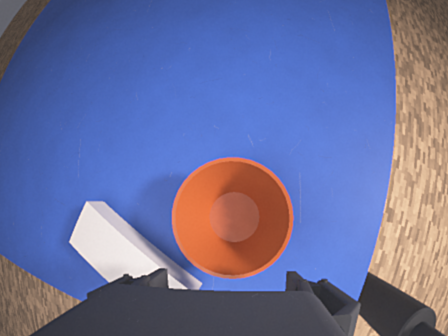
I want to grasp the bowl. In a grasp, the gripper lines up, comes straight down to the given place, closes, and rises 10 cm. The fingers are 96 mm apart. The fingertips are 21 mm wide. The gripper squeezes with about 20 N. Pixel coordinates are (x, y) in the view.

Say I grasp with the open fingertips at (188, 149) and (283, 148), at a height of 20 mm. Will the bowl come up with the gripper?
No
